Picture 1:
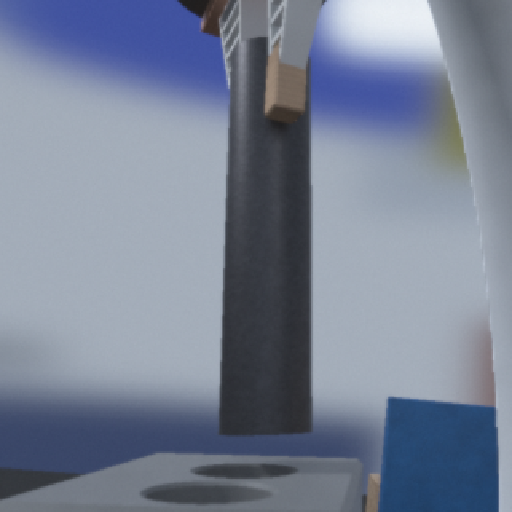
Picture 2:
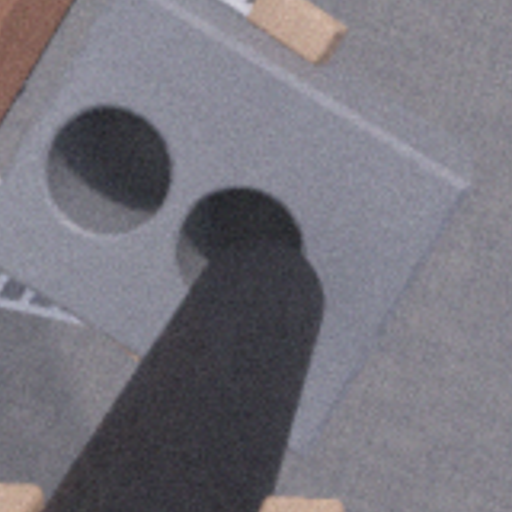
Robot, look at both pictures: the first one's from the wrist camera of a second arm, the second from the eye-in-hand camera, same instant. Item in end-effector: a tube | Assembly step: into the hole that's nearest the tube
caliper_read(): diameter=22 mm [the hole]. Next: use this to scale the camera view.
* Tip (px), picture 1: (265, 433)
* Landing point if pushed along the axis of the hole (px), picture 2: (266, 289)
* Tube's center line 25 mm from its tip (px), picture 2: (232, 361)
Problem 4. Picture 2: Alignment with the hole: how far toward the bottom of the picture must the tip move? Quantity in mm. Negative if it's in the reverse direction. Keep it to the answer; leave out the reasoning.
-6
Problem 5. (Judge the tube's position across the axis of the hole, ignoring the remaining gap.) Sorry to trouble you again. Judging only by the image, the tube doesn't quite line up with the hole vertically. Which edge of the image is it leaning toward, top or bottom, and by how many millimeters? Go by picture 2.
Bottom, 6 mm
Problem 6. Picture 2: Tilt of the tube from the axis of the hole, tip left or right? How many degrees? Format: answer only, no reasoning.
Left, 3°
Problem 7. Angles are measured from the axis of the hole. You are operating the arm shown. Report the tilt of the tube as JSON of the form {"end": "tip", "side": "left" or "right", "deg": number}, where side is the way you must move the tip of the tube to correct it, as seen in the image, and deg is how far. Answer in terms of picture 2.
{"end": "tip", "side": "right", "deg": 3}
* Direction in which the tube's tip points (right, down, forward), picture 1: [0.02, 0.97, -0.25]
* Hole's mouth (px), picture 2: (238, 253)
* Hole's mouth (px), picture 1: (245, 470)
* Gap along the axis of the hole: 7 mm
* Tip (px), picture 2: (258, 304)
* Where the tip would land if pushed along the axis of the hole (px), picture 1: (263, 466)
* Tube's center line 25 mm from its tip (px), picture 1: (267, 326)
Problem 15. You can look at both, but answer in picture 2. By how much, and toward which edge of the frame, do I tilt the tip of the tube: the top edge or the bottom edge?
2° toward the top edge
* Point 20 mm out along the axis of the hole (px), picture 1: (250, 376)
